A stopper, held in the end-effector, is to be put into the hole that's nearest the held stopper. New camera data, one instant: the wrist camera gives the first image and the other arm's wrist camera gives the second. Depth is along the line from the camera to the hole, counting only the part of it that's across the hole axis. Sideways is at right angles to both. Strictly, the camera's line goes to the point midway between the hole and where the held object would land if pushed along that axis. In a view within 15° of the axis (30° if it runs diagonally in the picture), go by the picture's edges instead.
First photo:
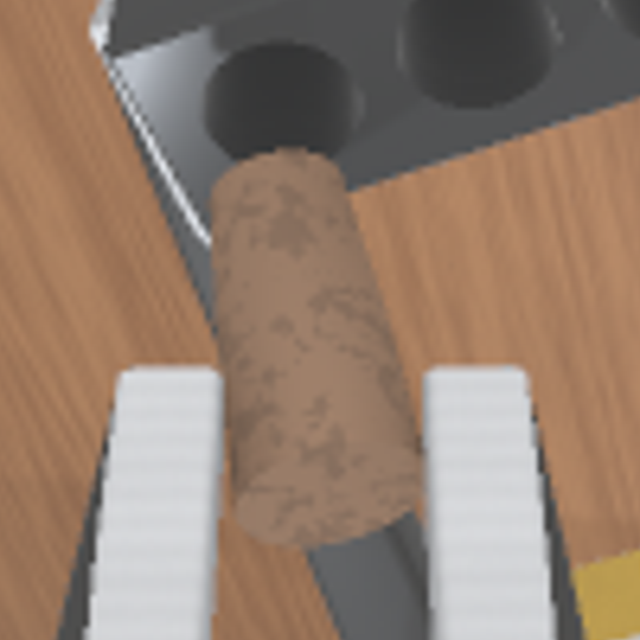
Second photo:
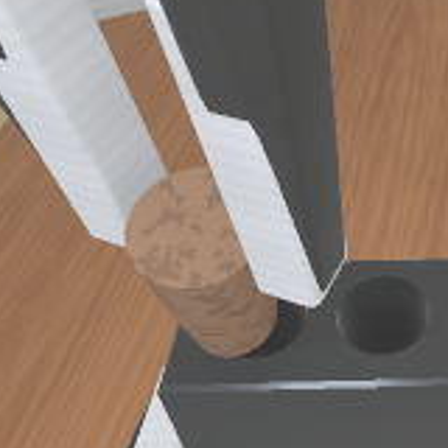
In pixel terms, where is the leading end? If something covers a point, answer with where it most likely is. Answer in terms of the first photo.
(276, 194)
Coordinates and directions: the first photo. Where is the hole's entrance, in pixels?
(281, 108)
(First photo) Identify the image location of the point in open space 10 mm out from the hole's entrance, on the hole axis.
(278, 176)
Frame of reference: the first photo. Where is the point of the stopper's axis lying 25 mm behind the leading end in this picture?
(323, 442)
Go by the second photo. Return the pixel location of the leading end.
(234, 314)
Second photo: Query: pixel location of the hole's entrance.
(260, 316)
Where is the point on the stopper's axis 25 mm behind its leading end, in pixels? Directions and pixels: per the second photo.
(204, 242)
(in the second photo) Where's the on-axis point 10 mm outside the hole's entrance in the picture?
(250, 277)
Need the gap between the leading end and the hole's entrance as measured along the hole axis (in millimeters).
6.7 mm
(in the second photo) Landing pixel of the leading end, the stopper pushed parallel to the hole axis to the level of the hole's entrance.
(242, 340)
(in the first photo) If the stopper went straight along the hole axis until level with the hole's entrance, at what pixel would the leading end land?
(278, 149)
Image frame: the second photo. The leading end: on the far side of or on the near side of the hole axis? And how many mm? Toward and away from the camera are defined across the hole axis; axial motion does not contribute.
near side, 3.3 mm
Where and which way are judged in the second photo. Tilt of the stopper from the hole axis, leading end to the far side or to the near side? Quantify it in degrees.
far side, 16 degrees
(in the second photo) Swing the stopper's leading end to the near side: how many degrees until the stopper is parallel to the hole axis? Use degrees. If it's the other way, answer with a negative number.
16
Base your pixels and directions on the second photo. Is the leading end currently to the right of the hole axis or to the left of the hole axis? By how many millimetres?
left, 3.7 mm
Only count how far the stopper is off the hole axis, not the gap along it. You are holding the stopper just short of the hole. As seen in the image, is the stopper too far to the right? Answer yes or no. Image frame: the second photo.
No
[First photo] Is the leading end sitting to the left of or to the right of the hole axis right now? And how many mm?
left, 0.1 mm
